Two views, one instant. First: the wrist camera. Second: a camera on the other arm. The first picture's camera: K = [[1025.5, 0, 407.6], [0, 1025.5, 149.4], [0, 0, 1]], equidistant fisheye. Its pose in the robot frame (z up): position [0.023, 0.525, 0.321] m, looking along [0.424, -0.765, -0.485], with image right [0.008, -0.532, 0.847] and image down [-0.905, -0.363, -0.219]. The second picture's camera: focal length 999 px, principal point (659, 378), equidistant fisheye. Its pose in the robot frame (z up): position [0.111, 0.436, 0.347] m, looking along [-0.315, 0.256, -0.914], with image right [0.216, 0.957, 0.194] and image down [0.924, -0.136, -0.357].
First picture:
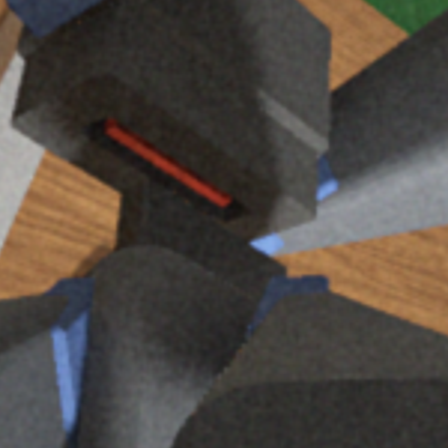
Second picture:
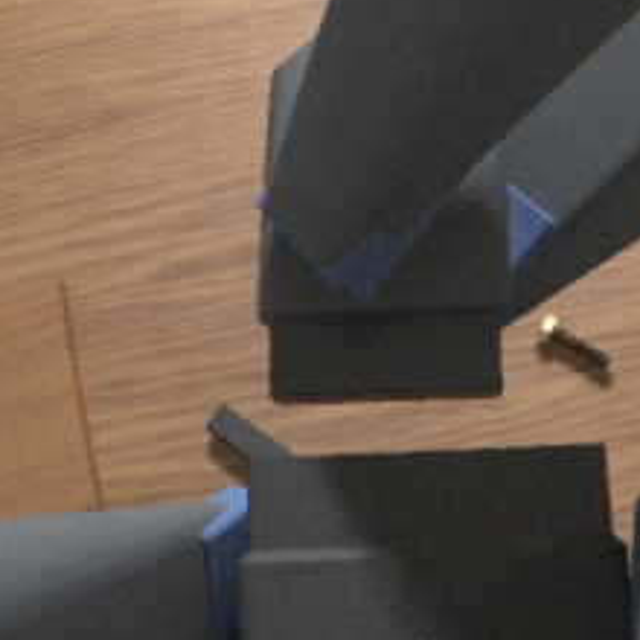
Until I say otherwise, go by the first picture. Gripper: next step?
Shift the held piece 6 mm left and 1 mm closer to the camera. Then push it straight in.
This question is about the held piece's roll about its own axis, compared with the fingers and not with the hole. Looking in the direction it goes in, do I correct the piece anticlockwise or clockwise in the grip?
clockwise
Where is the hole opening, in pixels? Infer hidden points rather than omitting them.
(169, 173)
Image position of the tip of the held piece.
(208, 231)
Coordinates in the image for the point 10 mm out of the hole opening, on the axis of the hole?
(162, 240)
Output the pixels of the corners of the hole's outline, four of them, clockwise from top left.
(75, 131), (107, 115), (256, 212), (223, 224)
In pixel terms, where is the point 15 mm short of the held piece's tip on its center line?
(202, 337)
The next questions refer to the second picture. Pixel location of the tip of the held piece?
(386, 397)
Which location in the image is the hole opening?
(426, 465)
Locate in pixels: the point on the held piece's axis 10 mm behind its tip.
(384, 317)
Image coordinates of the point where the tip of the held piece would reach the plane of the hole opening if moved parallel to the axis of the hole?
(388, 461)
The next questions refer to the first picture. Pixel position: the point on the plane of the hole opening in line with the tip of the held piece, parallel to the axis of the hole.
(213, 180)
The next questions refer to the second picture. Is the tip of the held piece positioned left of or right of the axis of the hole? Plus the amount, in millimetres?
5 mm left
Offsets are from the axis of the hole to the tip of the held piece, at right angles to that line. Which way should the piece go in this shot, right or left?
It should go right.
